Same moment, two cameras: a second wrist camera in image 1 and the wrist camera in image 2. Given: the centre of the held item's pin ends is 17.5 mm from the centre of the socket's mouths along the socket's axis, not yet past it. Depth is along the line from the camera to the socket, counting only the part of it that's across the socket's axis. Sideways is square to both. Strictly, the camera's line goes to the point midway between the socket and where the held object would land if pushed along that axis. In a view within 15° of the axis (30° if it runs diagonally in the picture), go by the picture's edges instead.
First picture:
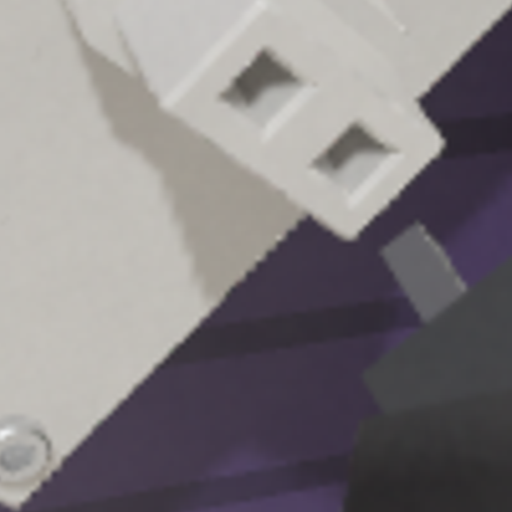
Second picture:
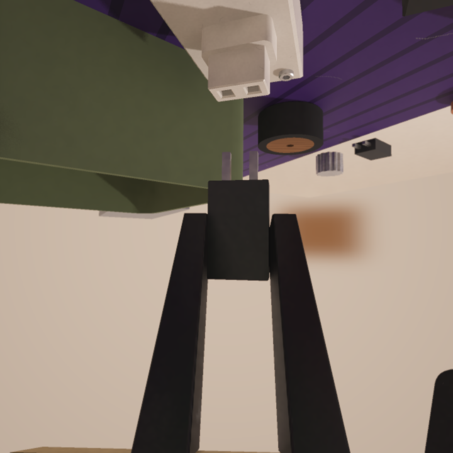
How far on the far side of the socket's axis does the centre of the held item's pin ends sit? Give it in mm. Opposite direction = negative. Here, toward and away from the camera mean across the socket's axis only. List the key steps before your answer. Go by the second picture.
The second picture: tip at (240, 152), socket at (239, 92)
The first picture: tip at (449, 290), socket at (311, 130)
Let g be the gap along the axis, d the offset away from the second picture's camera, and s the offset to the right in the second picture
s ≈ 0.4 mm
In the second picture it looks 16.4 mm out along the axis: 0.89 g + 0.46 d = 16.4
In the first picture it looks 1.7 mm across the axis (right is positive): 1.0 d - 0.03 s = 1.7
Solving: g = 17.5 mm, d = 1.7 mm
Final answer: +1.7
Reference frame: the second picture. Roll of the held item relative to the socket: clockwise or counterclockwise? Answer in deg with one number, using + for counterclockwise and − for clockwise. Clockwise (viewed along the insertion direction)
-8
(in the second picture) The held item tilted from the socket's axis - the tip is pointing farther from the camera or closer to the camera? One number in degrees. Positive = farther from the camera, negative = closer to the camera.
0
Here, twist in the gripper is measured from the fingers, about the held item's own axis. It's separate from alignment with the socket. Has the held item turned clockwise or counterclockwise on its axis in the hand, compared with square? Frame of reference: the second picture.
counterclockwise
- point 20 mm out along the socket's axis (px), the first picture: (442, 341)
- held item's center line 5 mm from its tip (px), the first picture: (486, 349)
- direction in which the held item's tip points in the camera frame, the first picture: [-0.42, -0.68, 0.60]
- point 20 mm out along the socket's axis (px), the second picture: (238, 159)
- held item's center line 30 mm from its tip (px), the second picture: (239, 255)
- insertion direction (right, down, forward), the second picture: [0.01, -1.00, 0.07]
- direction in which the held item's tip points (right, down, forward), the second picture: [0.01, -1.00, 0.07]
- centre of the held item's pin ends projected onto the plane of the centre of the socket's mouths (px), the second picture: (240, 95)
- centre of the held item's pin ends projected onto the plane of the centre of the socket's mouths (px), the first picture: (332, 109)
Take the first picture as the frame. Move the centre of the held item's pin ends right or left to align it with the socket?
left
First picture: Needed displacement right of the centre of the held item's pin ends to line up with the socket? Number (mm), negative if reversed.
-1.7
